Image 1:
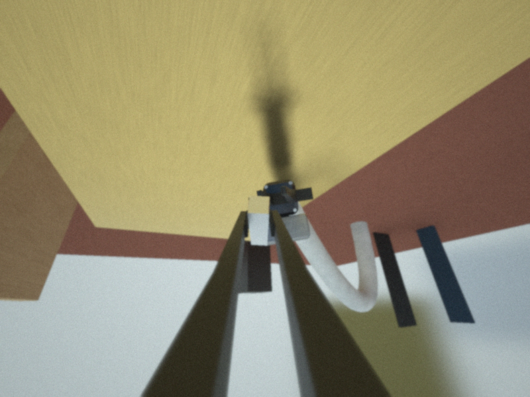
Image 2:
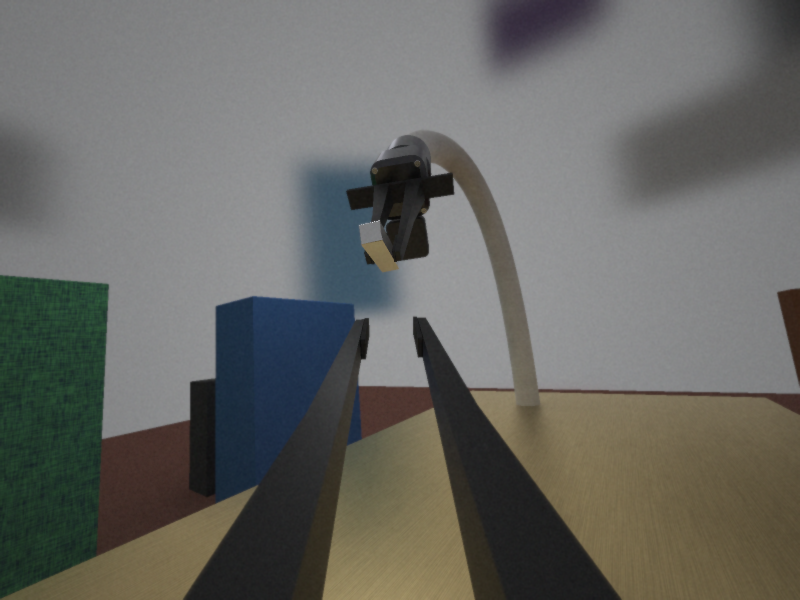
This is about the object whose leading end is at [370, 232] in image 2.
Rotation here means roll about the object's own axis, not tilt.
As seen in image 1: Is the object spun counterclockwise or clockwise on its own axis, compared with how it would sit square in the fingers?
clockwise
